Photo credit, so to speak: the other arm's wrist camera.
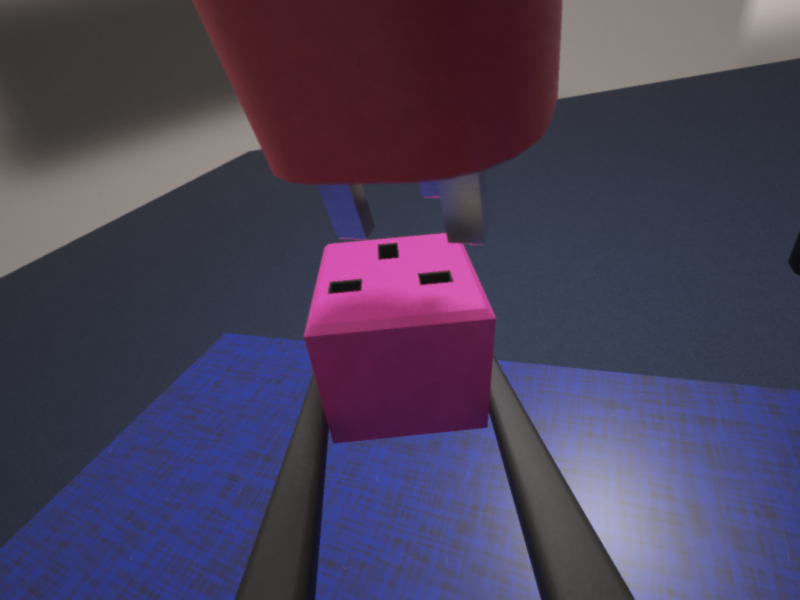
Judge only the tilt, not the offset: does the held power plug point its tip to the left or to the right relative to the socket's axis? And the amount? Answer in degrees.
right, 8°

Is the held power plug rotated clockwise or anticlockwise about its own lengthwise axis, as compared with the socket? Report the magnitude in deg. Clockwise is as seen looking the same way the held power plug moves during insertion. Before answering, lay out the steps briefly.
Across its tip, its midline runs from [363, 207] to [498, 208]
Matched to the socket, that would run from [356, 224] to [497, 191]
So it's rolled about 26° clockwise
Final answer: clockwise, 26°

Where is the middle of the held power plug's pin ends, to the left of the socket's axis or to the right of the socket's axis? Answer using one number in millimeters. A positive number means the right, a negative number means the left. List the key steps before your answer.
Tip at [426, 208], socket at [389, 263]
Gap along the axis ≈ 20.7 mm
Pushed straight in, it lands at [429, 296]
Its miss has a component of 37.9 px to the right
Scale that way ≈ 4.08 px/mm
Offset = 37.9 / 4.08 = 9.3 mm
Final answer: 9.3

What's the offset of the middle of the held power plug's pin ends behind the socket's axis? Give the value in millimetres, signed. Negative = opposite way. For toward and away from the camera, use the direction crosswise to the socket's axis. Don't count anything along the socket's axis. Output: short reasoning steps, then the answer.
Tip at [426, 208], socket at [389, 263]
Gap along the axis ≈ 20.7 mm
Pushed straight in, it lands at [429, 296]
Its miss has a component of 35.8 px toward the viewer
Scale that way ≈ 2.07 px/mm
Offset = 35.8 / 2.07 = 17.3 mm
Final answer: -17.3

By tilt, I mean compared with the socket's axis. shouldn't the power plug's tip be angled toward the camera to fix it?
yes

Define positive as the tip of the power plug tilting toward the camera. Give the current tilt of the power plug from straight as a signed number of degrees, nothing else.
-9
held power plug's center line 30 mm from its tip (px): [390, 27]
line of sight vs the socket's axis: 62°
